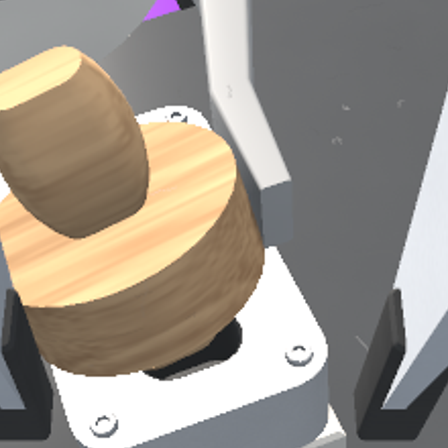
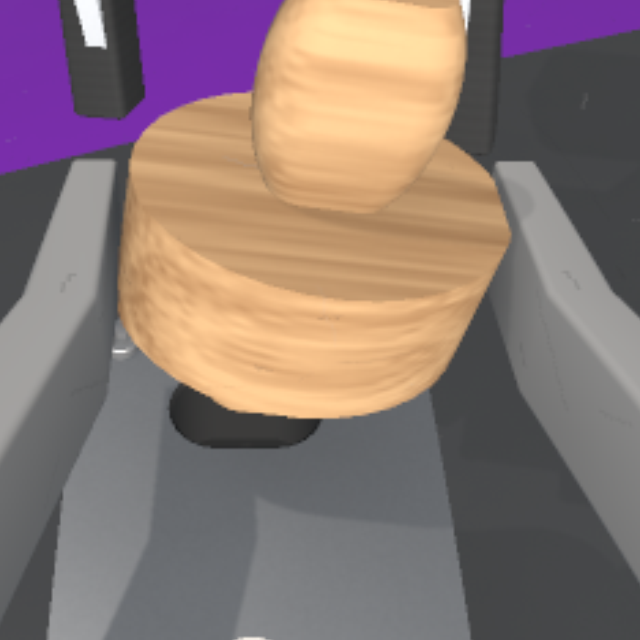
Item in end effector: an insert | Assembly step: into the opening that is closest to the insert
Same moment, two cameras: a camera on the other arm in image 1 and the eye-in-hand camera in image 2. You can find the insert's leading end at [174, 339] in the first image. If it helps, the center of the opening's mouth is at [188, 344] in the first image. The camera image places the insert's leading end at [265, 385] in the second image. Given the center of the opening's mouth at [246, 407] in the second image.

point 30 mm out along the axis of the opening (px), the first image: [160, 224]
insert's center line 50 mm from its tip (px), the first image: [54, 121]
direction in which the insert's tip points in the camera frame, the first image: [0.28, 0.51, 0.81]
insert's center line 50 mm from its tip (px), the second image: [368, 46]
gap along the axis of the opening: 0.004 m
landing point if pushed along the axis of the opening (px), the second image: [264, 402]
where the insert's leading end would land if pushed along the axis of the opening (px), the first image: [177, 351]
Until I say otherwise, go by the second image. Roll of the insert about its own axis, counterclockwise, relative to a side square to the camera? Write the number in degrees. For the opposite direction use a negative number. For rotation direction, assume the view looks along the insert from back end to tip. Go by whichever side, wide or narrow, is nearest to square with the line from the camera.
+15.8
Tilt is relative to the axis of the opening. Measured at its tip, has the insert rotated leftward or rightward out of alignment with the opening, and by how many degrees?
Leftward, 8.8°
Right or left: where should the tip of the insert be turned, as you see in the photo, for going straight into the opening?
right
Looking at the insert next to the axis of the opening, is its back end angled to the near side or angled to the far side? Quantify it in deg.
near side, 0.5°
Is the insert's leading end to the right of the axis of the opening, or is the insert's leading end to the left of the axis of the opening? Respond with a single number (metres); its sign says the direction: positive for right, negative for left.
+0.002
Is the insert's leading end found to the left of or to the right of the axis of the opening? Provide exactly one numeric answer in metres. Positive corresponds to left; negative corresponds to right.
-0.002
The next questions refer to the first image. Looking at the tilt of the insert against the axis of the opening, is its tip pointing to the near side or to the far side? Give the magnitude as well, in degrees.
0.0°
